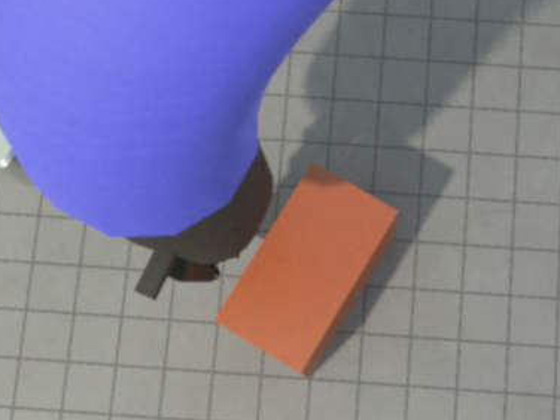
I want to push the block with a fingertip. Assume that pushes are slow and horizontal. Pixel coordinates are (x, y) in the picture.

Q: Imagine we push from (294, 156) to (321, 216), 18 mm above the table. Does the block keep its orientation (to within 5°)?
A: No
